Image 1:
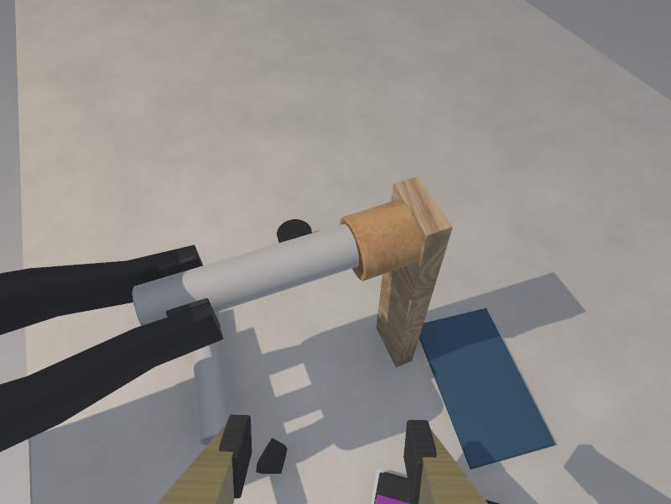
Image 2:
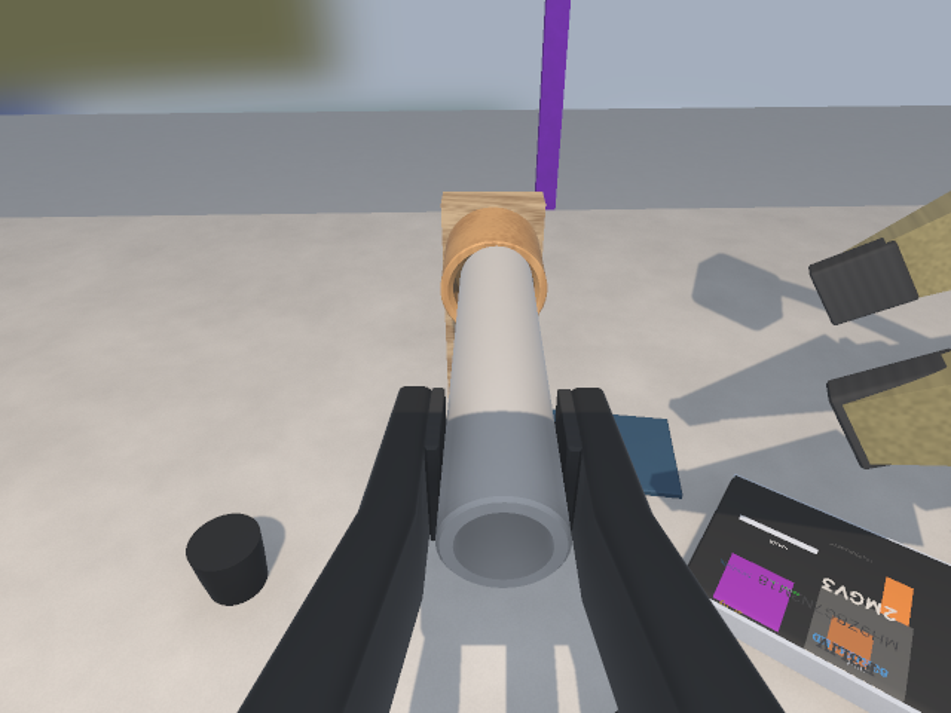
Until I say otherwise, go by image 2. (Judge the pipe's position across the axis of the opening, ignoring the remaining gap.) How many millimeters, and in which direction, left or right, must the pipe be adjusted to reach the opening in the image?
0.7 mm, left
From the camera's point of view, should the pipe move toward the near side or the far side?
Toward the far side.
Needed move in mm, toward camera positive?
-4.1 mm
